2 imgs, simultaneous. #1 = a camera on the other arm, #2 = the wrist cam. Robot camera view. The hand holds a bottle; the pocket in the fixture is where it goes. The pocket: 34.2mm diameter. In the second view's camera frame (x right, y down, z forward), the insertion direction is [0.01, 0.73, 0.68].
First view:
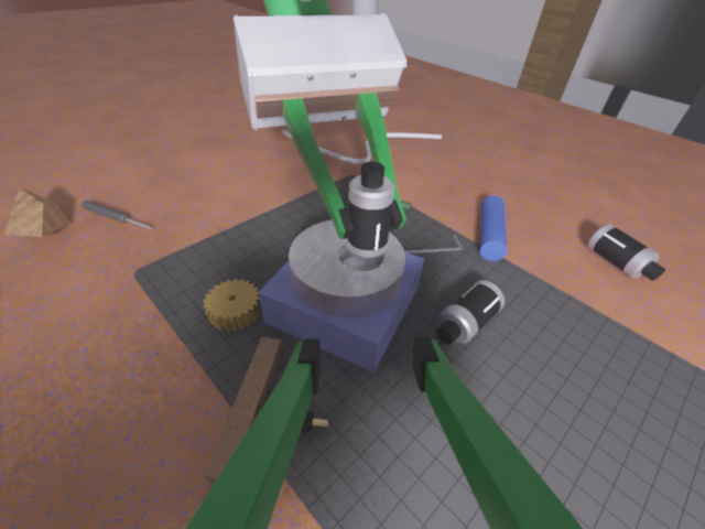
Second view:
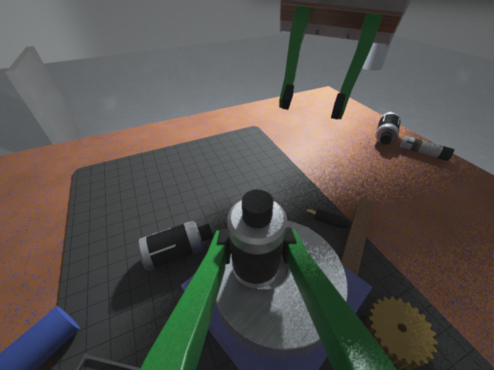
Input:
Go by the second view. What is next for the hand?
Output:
Move the bottle 6 mm to the right and 4 mm further from the camera. Then push it straight in.
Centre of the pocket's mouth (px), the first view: [361, 254]
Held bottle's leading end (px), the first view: [367, 246]
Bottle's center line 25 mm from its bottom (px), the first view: [369, 219]
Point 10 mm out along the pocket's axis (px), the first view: [362, 244]
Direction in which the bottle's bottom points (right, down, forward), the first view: [-0.04, 0.74, 0.67]
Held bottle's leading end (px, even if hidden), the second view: [255, 266]
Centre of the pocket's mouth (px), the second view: [264, 264]
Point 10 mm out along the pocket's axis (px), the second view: [264, 256]
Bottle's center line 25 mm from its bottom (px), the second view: [256, 246]
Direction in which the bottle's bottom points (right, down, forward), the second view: [0.01, 0.71, 0.70]
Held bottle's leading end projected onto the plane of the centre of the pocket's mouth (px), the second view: [255, 269]
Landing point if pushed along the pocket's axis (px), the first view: [366, 250]
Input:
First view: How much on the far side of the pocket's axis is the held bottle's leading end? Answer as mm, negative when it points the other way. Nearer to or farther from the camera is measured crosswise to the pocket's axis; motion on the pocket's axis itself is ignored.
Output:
6
